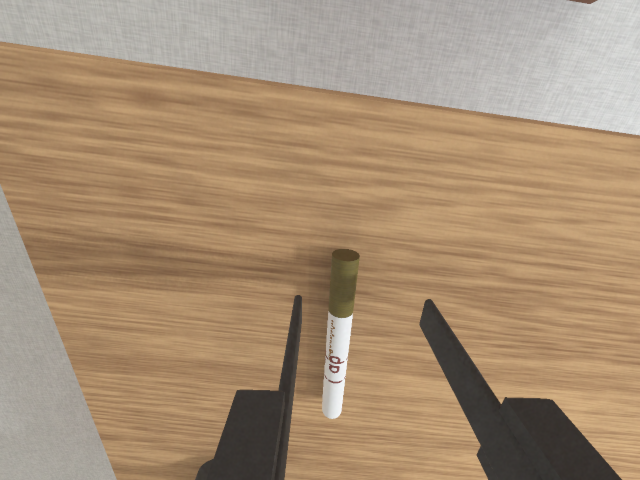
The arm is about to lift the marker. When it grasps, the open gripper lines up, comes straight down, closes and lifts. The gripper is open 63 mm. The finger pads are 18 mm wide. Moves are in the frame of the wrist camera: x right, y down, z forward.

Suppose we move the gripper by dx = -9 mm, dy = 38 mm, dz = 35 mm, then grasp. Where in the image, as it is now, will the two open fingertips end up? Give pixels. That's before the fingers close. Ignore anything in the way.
(292, 350) and (386, 353)

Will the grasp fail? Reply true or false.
true

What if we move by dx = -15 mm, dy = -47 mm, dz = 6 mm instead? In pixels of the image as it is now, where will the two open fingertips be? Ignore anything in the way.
(275, 221) and (388, 224)

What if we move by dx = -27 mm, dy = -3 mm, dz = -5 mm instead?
(248, 304) and (372, 308)
